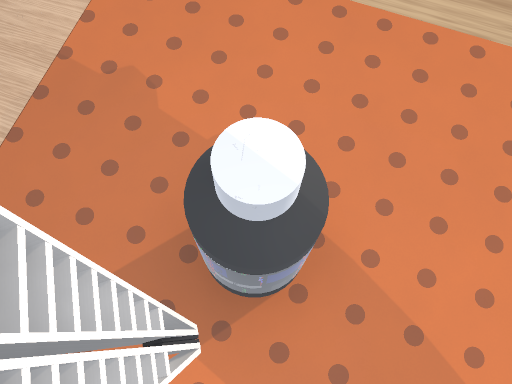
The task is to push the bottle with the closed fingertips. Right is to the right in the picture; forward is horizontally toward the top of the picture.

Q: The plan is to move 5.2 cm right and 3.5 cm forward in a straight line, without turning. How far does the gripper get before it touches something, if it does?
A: About 3.4 cm
